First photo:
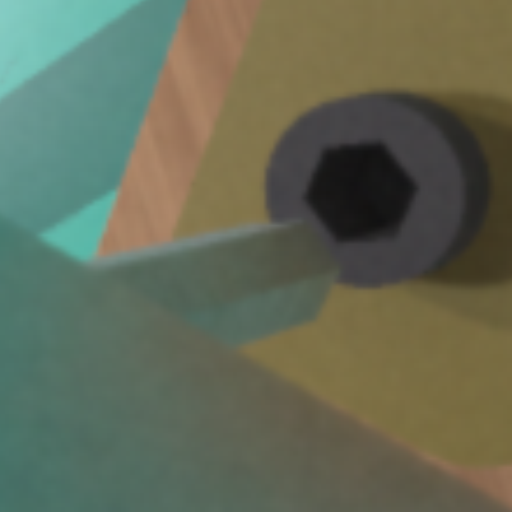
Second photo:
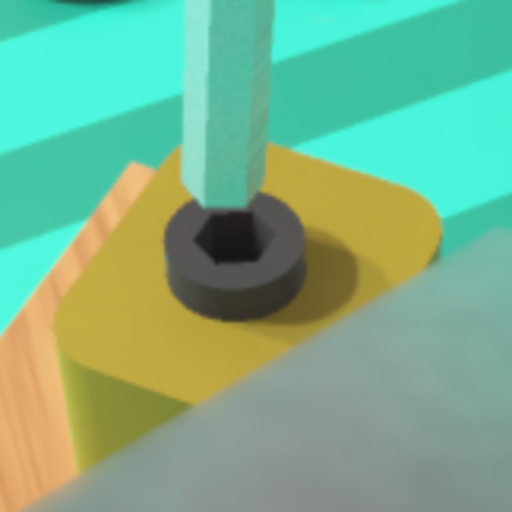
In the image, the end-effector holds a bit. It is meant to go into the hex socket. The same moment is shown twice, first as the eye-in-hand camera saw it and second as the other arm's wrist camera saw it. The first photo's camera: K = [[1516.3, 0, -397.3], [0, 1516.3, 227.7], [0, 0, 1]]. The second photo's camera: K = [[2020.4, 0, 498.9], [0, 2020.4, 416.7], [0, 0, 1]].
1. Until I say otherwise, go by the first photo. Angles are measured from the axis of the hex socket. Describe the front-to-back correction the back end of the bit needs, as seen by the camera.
Leaning away from the camera
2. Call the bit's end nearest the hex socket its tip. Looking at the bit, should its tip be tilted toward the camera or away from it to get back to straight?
toward
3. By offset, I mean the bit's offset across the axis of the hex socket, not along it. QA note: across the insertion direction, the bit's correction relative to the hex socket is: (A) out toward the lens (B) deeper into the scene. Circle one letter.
A
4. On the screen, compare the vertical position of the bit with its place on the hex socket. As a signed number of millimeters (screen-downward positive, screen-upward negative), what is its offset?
+3.6 mm
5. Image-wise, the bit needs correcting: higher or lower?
Higher
